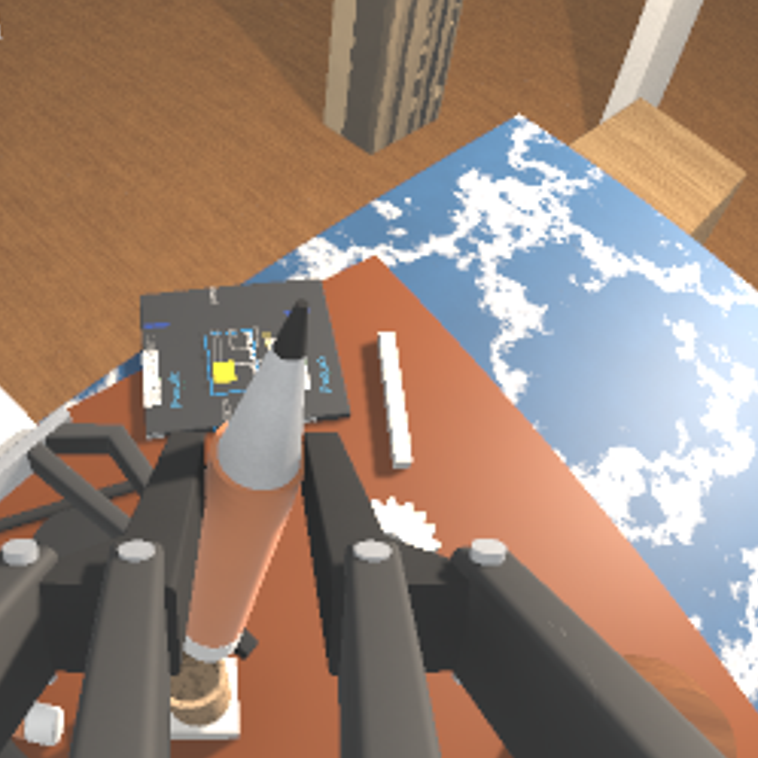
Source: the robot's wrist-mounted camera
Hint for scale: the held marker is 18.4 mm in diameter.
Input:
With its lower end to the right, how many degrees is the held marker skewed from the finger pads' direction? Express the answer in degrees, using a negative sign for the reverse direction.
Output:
-9
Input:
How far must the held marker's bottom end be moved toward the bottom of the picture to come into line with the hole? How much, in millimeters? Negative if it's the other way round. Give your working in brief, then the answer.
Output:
Lower end at [208, 633], hole at [187, 671]
Gap along the axis ≈ 39.6 mm
Pushed straight in, it lands at [214, 660]
Its miss has a component of 11.4 px toward the top of the picture
Scale that way ≈ 2.77 px/mm
Offset = 11.4 / 2.77 = 4.1 mm
So: 4.1
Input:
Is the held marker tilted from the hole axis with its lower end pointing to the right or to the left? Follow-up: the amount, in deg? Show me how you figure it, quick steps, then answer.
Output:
Lower end at [208, 633]
50 mm back along its center line: [228, 562]
If it were straight, that would be at [195, 584]
The difference has a component of 31.9 px to the right
At about 4.19 px/mm, that's 31.9 / 4.19 = 7.6 mm
Its top leans asin(7.6 / 50) = 9° that way, so its lower end points to the left
So: Left, 9°
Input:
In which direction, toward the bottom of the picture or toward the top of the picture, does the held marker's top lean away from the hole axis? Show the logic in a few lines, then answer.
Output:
Lower end at [208, 633]
50 mm back along its center line: [228, 562]
If it were straight, that would be at [195, 584]
The difference has a component of 23.4 px toward the top of the picture
At about 3.97 px/mm, that's 23.4 / 3.97 = 5.9 mm
Its top leans asin(5.9 / 50) = 7° that way, so its lower end points toward the bottom of the picture
So: Up
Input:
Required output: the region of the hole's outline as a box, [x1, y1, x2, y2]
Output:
[156, 641, 218, 701]
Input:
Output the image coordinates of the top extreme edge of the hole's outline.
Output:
[188, 641]
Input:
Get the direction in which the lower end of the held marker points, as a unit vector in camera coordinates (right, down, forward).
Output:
[-0.17, 0.58, 0.80]
